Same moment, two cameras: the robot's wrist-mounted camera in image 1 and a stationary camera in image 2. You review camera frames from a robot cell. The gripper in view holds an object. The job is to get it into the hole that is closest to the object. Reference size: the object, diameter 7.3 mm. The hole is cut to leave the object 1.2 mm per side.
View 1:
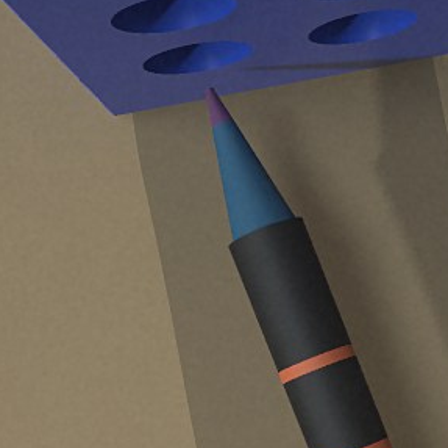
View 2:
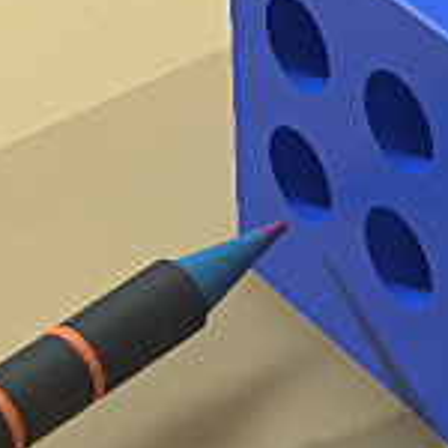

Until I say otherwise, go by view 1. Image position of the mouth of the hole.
(198, 58)

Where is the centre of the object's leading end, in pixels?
(208, 89)

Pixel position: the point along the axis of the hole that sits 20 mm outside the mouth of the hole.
(242, 284)

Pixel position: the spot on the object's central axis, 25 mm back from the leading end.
(310, 346)

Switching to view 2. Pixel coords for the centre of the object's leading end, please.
(285, 223)

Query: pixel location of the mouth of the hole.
(299, 176)

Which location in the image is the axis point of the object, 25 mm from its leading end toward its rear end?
(85, 357)

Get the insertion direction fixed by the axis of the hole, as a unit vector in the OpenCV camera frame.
[0.79, -0.30, 0.53]

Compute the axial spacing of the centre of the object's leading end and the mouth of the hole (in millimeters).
1.7 mm

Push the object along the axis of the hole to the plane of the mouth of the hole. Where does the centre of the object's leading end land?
(300, 216)

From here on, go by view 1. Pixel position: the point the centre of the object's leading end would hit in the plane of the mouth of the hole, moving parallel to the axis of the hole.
(205, 69)

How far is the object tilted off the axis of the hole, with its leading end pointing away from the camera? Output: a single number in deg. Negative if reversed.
2

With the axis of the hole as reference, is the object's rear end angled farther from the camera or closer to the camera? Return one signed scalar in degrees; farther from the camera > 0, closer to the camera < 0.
-2

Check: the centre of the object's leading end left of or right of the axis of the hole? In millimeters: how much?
right, 0.4 mm

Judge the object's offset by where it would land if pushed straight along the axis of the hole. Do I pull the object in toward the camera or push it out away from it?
Pull it in toward the camera, 4.6 mm.

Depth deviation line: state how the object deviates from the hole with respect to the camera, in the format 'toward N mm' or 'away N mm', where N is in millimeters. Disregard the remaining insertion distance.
away 4.6 mm

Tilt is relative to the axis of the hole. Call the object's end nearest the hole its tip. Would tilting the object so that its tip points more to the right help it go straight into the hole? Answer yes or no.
yes

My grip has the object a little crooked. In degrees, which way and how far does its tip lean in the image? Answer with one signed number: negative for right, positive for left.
11°

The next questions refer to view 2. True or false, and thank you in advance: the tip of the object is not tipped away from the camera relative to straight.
False
